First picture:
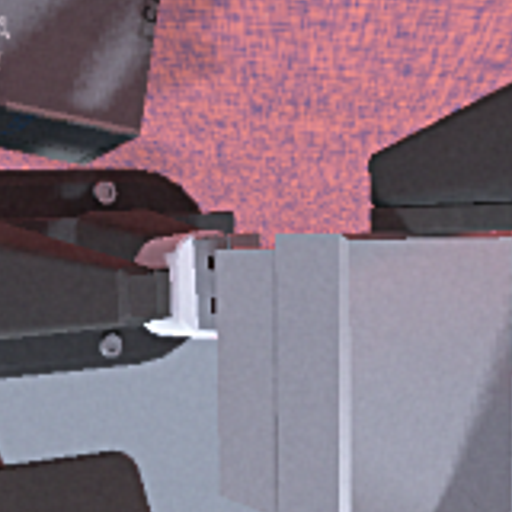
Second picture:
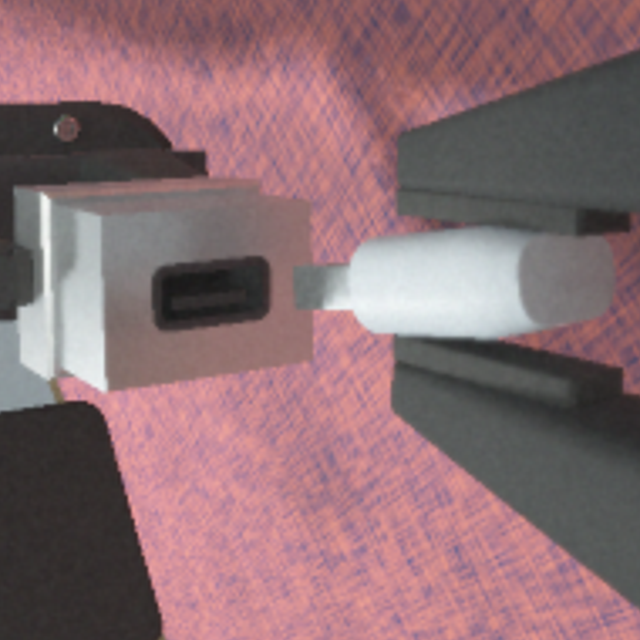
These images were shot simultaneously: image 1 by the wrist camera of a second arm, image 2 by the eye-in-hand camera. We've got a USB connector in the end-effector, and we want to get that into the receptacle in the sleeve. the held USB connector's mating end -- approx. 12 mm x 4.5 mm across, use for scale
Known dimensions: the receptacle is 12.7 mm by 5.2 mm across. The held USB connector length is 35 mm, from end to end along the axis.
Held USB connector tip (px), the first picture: [247, 282]
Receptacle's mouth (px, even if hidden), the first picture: [291, 367]
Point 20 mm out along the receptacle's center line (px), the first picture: [201, 351]
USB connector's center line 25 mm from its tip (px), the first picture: [177, 285]
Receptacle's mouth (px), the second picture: [213, 293]
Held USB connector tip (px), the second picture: [341, 283]
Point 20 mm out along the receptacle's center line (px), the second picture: [315, 323]
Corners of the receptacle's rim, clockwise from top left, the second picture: [161, 275], [261, 265], [262, 310], [162, 322]
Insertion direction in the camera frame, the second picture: [-0.50, -0.02, 0.86]
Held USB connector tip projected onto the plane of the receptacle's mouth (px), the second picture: [281, 269]
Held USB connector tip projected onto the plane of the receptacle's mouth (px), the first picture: [303, 285]
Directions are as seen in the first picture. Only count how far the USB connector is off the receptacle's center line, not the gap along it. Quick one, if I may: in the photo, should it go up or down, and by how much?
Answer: Down, 9.2 mm
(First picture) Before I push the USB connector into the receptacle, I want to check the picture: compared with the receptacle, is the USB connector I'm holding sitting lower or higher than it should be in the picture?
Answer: higher
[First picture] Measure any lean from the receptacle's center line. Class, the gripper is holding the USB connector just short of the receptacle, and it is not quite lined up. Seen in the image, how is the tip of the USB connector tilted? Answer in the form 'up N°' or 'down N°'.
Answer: up 2°
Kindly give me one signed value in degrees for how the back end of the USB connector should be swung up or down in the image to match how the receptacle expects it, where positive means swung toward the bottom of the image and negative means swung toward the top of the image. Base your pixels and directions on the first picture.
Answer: -2°
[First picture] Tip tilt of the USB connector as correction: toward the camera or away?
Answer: As correction, the tip should be tilted 9° away from the camera.
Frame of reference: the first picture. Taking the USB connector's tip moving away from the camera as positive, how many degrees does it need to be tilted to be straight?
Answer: 9°
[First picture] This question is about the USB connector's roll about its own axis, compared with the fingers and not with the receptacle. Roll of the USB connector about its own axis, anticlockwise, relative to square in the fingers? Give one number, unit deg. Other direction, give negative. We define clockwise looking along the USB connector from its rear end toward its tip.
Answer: 0
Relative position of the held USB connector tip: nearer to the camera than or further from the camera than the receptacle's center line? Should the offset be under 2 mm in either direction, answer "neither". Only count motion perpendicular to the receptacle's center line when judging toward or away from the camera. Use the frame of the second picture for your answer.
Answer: Further
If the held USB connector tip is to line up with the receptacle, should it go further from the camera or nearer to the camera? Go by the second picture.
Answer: Nearer
